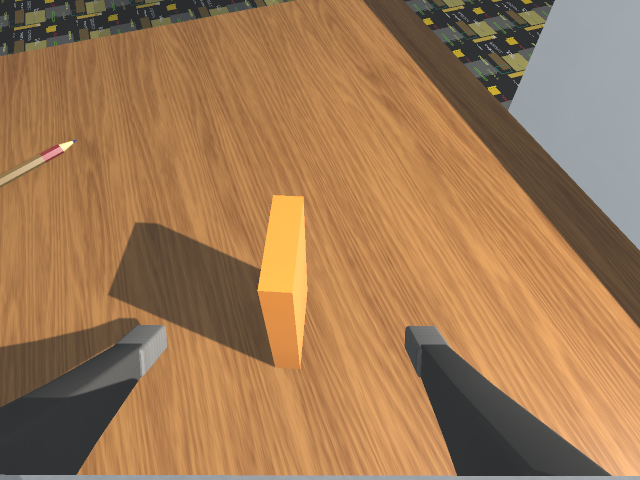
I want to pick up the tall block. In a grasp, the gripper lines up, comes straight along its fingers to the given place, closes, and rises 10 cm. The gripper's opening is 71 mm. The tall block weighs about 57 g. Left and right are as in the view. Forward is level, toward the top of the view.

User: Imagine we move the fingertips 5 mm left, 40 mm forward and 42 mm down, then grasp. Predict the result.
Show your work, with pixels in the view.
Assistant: Open fingertips: [200, 287] and [366, 287]
Their height above the table: 79 mm
Way in: clear.
The fingers overlap it by 13 mm from their tips.
Width at the pads: 13 mm
Once gripped, the pads press on it head-on.
Weight: about 57 g
Center of mass: [287, 290]
The pads can hold that.
Answer: It's held firmly, and lifts cleanly.

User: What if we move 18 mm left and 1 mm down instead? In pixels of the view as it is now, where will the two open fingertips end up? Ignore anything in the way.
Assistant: [108, 337] and [345, 338]

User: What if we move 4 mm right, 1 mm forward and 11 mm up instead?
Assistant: [170, 317] and [425, 317]

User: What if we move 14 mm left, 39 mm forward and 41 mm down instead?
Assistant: [178, 289] and [346, 289]

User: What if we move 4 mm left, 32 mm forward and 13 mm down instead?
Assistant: [182, 267] and [378, 268]

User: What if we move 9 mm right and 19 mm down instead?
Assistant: [210, 359] and [423, 360]

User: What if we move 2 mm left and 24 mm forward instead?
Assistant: [174, 268] and [390, 269]

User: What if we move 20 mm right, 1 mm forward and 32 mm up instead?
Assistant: [215, 279] and [508, 280]

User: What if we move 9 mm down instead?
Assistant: [175, 348] and [400, 349]
